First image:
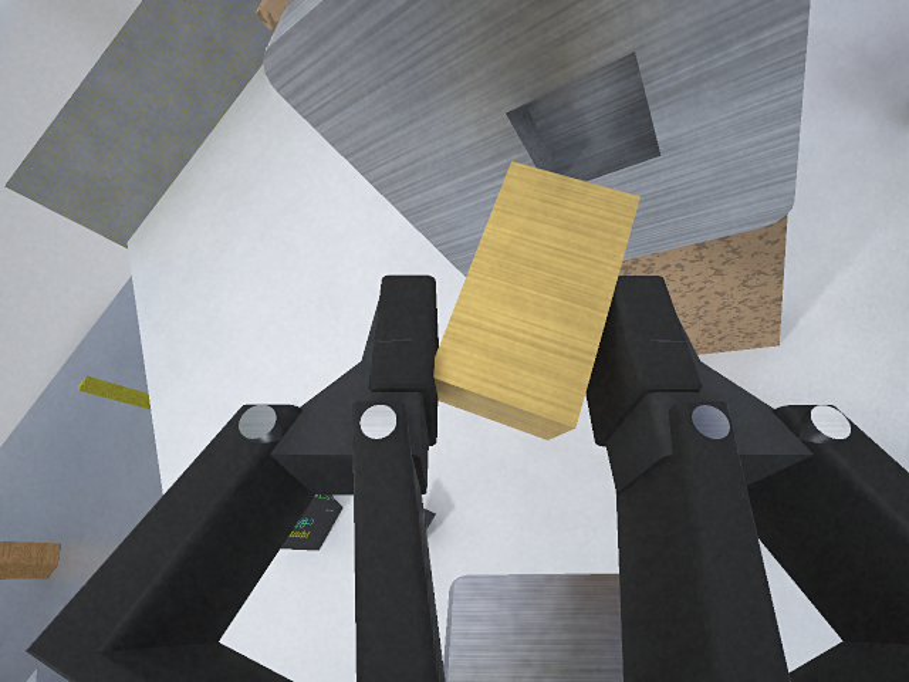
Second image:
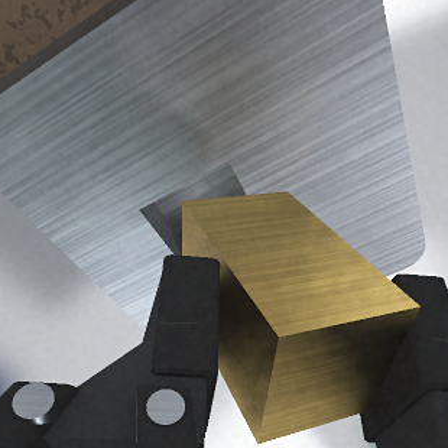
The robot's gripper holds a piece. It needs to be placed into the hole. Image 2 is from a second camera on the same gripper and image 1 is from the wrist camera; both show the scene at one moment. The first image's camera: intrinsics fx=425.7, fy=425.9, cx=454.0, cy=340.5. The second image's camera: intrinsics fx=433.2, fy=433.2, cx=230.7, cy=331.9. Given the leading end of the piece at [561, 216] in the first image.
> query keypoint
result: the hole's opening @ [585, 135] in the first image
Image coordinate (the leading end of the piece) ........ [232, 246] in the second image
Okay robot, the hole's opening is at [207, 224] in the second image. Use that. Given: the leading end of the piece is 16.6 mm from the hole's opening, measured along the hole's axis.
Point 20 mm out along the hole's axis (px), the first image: [587, 211]
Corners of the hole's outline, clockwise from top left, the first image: [505, 113], [634, 51], [661, 155], [551, 193]
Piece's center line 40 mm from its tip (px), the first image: [498, 404]
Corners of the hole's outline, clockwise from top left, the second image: [139, 209], [228, 161], [269, 237], [190, 275]
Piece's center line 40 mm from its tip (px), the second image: [329, 372]
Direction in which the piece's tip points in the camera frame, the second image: [-0.37, -0.62, 0.69]
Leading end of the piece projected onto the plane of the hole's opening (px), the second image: [224, 204]
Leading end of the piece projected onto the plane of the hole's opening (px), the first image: [561, 156]
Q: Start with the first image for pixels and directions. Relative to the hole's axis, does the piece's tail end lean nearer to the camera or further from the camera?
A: Further
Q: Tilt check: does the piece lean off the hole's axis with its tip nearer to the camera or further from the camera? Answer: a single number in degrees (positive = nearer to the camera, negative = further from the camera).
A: 4
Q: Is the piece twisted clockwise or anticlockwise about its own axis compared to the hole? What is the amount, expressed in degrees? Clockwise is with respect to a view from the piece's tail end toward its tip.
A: Clockwise, 33 degrees
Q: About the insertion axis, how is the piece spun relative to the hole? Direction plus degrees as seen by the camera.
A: CW 33°
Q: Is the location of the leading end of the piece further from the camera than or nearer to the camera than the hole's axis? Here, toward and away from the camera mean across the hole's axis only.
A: Further
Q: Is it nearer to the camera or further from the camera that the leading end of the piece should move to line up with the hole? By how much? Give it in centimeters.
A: Nearer, 0.46 cm
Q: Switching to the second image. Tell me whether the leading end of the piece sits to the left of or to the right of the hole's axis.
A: Right
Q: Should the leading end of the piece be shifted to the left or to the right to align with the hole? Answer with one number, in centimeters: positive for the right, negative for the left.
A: -0.49
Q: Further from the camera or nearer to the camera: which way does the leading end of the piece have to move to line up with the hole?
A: Further
